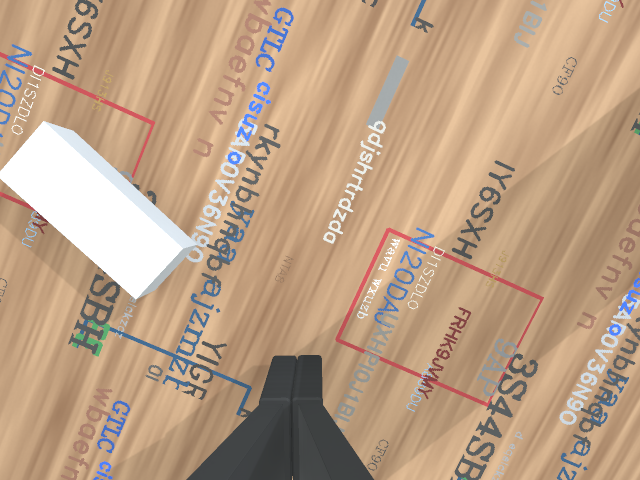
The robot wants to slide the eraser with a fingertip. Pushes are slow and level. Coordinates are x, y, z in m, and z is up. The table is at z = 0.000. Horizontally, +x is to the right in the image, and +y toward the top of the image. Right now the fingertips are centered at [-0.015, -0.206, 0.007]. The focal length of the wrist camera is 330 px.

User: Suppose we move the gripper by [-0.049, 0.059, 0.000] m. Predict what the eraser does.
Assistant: It slides, and turns counterclockwise by about 20° (seen from above).

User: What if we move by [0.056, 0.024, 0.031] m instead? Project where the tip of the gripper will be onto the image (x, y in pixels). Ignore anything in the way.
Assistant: [499, 366]

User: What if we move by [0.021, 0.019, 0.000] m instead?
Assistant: [355, 339]
